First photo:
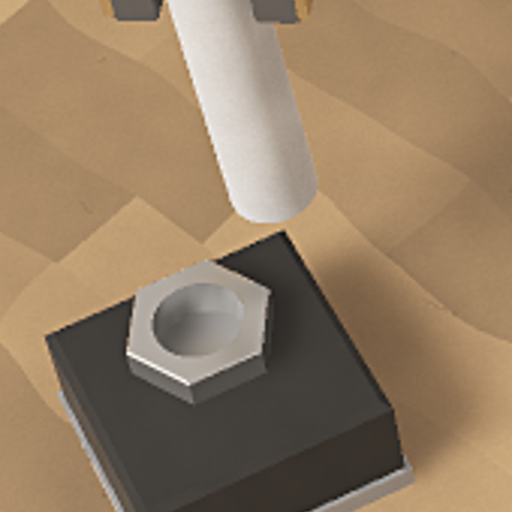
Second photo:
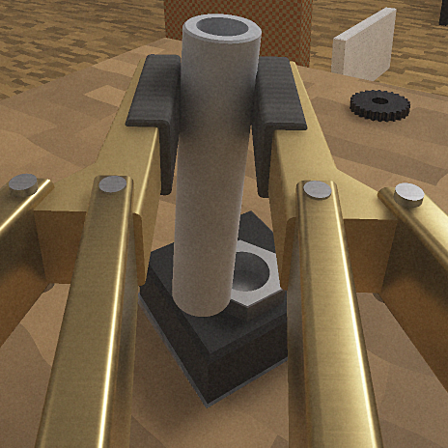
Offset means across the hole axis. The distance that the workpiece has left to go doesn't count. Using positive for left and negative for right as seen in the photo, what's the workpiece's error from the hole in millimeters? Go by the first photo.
-22.6 mm

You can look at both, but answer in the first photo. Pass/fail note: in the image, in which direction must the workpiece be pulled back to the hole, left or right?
Left

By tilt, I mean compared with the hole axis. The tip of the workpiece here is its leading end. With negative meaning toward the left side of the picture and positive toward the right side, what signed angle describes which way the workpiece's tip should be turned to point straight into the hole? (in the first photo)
-3°

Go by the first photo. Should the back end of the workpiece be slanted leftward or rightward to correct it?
It should be slanted rightward.

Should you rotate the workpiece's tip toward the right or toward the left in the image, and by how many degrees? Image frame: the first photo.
Toward the left, 3°

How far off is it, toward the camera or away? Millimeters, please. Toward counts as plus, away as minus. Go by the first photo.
-17.7 mm

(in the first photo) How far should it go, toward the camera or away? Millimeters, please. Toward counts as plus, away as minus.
+17.7 mm
